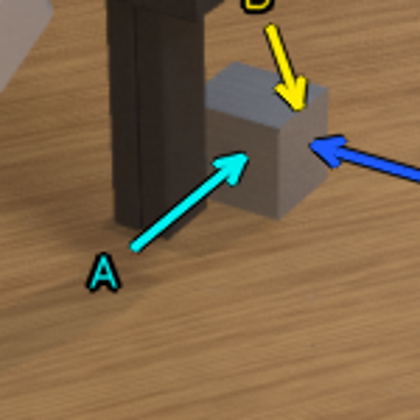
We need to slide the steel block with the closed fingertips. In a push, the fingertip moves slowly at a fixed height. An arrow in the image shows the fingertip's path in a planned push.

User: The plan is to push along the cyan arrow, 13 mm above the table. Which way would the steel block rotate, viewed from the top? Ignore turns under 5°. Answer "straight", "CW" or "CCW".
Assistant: straight
